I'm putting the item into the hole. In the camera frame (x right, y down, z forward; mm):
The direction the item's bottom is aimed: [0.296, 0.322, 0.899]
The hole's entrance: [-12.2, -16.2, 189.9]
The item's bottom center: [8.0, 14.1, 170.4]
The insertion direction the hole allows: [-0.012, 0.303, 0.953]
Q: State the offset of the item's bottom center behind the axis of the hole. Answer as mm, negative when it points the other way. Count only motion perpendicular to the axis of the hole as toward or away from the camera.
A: -34.7

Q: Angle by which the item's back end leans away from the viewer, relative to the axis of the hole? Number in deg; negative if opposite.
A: +2

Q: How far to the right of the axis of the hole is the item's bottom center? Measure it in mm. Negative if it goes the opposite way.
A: +20.1

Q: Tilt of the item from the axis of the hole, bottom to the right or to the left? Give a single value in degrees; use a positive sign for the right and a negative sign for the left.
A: +18
